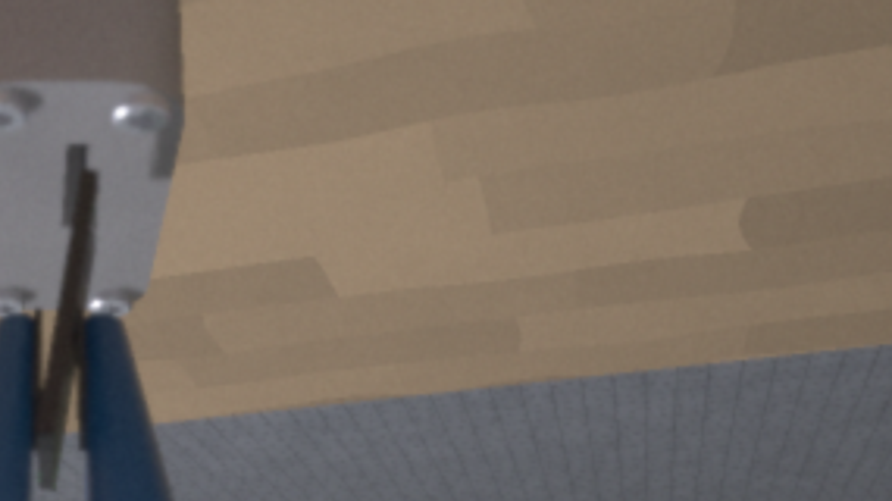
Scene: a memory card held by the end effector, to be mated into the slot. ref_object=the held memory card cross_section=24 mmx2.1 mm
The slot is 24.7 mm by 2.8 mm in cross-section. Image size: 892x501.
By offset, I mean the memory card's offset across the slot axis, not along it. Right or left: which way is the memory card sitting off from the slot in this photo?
right

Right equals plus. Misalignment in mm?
1.8 mm

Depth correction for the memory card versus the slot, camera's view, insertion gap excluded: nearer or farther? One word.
farther

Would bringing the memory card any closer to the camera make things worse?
Yes

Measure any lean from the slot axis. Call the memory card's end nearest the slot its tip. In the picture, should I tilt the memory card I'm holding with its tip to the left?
Yes

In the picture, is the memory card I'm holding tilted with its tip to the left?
No
